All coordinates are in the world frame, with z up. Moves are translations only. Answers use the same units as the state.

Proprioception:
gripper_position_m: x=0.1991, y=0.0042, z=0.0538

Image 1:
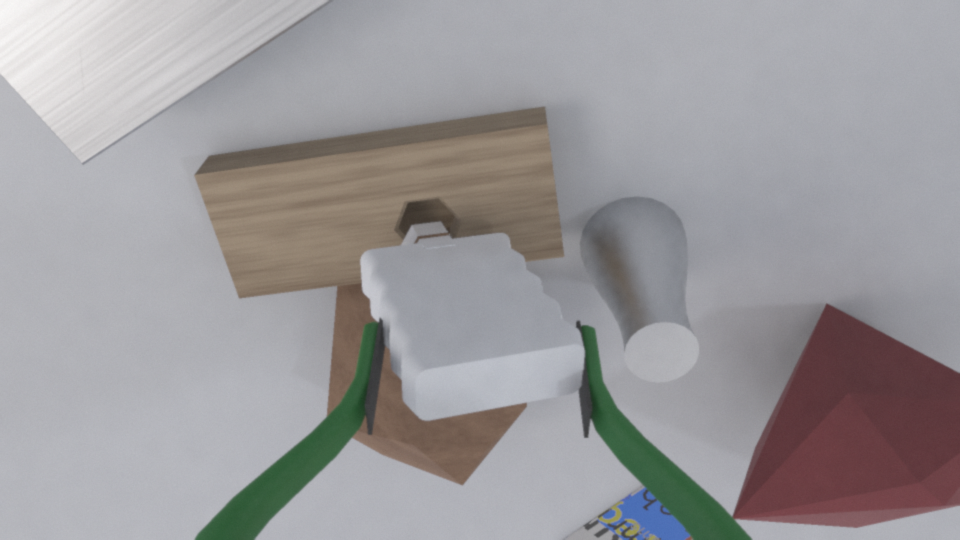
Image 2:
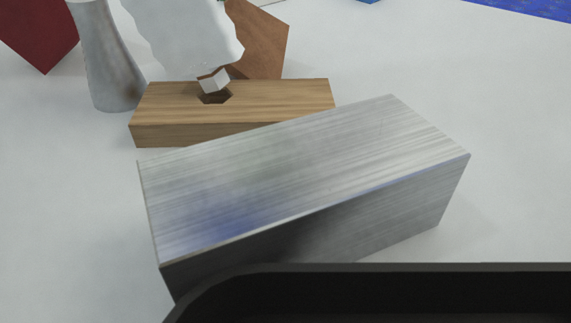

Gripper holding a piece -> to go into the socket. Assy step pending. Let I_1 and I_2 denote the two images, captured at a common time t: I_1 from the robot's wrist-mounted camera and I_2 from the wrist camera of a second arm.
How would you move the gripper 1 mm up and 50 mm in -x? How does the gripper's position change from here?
x=-0.0500, y=0.0000, z=0.0010
